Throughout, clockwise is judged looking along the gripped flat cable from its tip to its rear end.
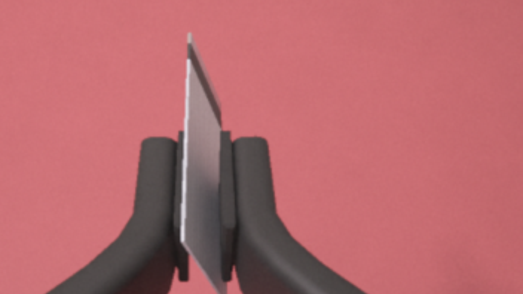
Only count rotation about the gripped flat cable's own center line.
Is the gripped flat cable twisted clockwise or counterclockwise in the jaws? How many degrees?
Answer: Clockwise, 18.7°
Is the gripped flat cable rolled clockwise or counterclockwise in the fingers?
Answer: Clockwise
